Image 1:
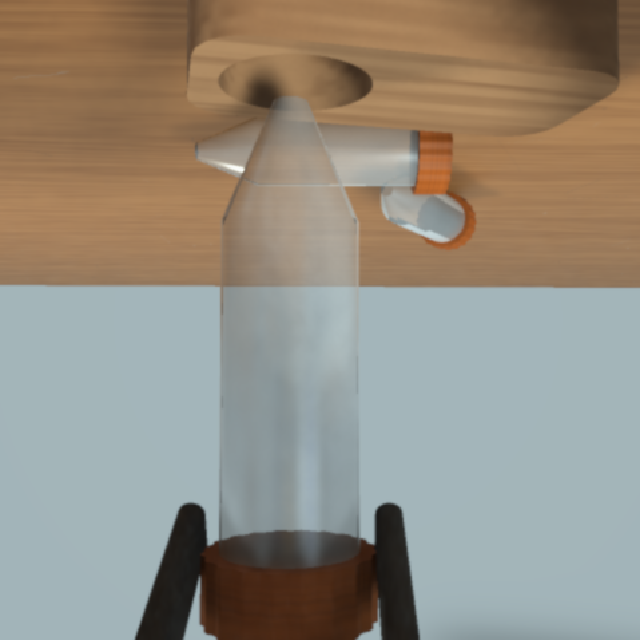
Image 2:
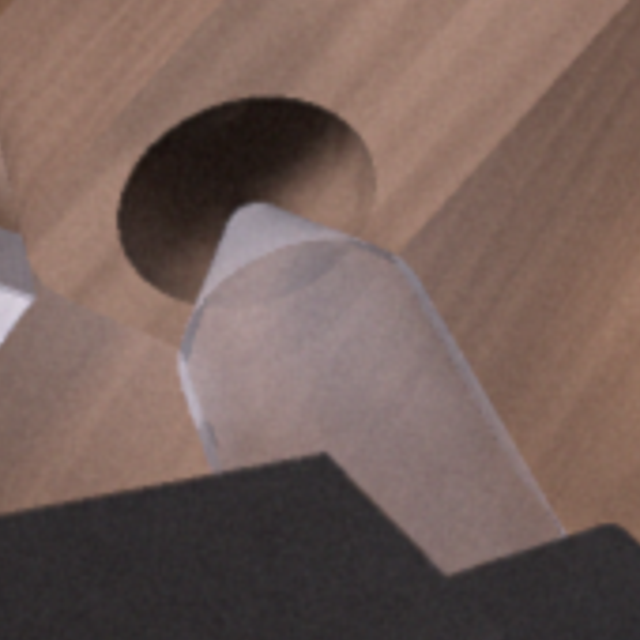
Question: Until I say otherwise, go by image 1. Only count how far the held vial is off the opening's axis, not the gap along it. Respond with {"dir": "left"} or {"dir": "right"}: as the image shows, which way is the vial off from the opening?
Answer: {"dir": "left"}
